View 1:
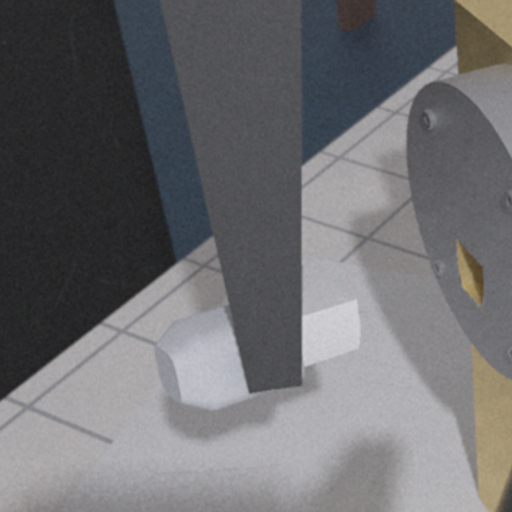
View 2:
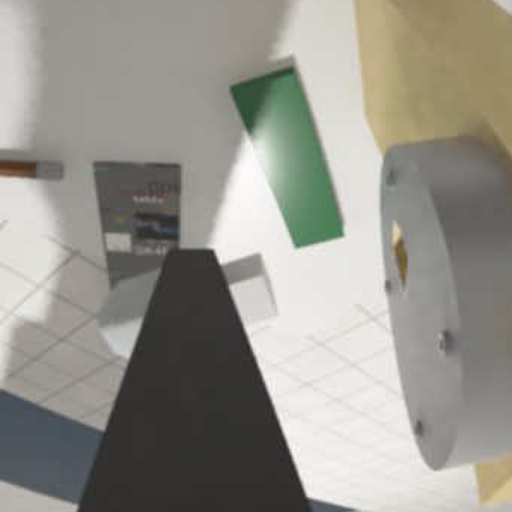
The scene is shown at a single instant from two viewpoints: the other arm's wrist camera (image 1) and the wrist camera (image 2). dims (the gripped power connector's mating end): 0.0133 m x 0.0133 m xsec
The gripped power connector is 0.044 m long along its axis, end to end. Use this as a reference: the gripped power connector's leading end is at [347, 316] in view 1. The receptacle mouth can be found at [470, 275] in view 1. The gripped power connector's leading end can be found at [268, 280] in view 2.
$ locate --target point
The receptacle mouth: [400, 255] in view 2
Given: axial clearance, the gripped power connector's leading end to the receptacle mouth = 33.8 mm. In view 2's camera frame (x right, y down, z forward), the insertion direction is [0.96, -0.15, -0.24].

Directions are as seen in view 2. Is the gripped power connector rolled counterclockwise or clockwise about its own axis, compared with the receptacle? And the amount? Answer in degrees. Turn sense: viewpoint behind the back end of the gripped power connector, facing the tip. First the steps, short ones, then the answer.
Across its tip, its midline runs from [260, 259] to [275, 300]
Matched to the receptacle, that would run from [261, 263] to [274, 295]
So it's rolled about 14° counterclockwise
So: Counterclockwise, 14 deg
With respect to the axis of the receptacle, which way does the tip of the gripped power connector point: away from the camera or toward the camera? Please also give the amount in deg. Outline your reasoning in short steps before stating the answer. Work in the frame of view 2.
If it were straight, the gripped power connector would be seen about 95° from end-on
It's seen about 95° from end-on
Its back end leans 95 - 95 = 0°
So: 0 deg
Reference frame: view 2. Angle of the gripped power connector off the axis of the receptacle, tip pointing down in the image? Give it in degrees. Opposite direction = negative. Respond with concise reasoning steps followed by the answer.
Tip at [268, 280]
30 mm back along its center line: [158, 313]
If it were straight, that would be at [154, 296]
The difference has a component of 18.1 px down in the image
At about 3.8 px/mm, that's 18.1 / 3.8 = 4.8 mm
Its back end leans asin(4.8 / 30) = 9° that way, so its tip points up in the image
So: -9
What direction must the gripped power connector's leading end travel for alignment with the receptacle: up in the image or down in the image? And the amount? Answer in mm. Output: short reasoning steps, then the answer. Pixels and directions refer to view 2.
Tip at [268, 280], receptacle at [400, 255]
Gap along the axis ≈ 33.8 mm
Pushed straight in, it lands at [401, 260]
Its miss has a component of 5.6 px down in the image
Scale that way ≈ 4.06 px/mm
Offset = 5.6 / 4.06 = 1.4 mm
So: Up, 1.4 mm
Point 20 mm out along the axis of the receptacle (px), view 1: [398, 299]
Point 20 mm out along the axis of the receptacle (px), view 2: [322, 266]
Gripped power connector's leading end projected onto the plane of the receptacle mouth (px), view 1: [472, 274]
